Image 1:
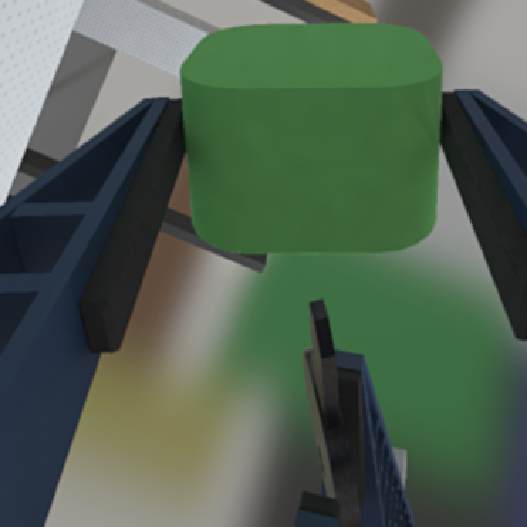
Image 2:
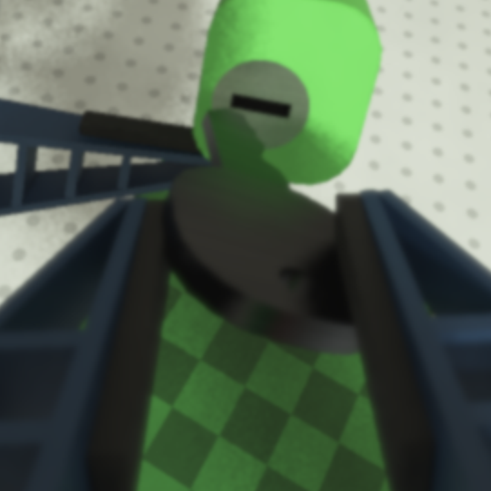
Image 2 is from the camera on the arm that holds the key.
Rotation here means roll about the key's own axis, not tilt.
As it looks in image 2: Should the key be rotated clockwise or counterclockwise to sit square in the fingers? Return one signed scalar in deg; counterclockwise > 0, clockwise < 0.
26
